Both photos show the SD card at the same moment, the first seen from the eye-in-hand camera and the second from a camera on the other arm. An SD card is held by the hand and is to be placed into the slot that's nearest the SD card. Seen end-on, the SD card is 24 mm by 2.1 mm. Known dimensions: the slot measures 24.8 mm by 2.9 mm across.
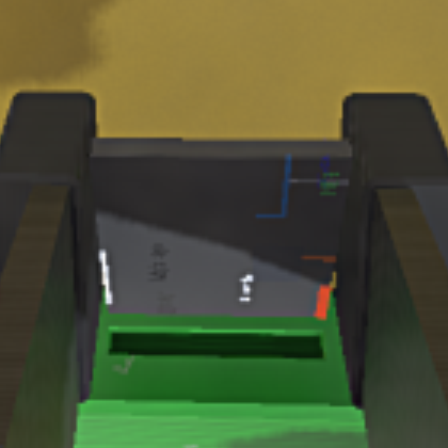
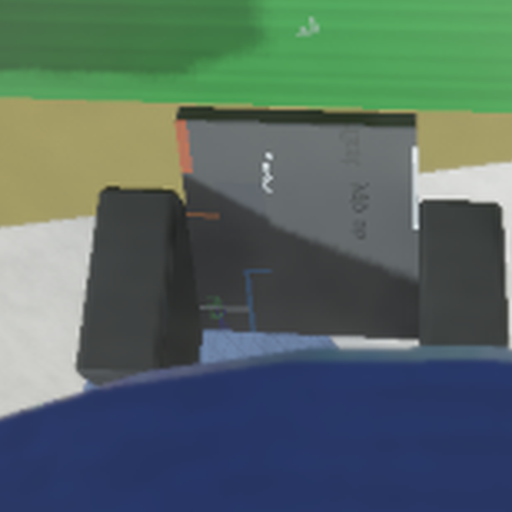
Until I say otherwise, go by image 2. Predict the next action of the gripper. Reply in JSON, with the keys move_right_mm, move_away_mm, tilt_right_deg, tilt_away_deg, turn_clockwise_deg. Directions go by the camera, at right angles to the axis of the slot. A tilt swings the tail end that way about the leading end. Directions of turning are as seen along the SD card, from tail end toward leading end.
{"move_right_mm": 0.0, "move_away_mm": 0.0, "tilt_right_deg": 0, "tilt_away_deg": 0, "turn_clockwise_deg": 0}
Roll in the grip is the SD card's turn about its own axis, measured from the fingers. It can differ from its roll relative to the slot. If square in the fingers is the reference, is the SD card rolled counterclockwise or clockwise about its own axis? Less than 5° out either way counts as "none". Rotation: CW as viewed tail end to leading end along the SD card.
none
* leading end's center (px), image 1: (216, 307)
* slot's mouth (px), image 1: (215, 343)
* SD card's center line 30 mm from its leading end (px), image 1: (219, 159)
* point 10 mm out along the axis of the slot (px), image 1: (216, 303)
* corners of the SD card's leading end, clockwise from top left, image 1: (109, 297), (324, 300), (325, 318), (108, 314)
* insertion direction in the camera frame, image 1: [0.05, 0.67, 0.74]
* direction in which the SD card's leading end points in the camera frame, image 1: [0.05, 0.67, 0.74]
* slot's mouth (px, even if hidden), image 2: (290, 48)
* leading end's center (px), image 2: (295, 116)
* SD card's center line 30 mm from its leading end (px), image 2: (309, 315)
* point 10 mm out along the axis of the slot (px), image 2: (295, 123)
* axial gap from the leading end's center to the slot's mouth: 9 mm
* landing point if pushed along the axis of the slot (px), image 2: (290, 48)
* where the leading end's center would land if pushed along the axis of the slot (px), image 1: (215, 343)
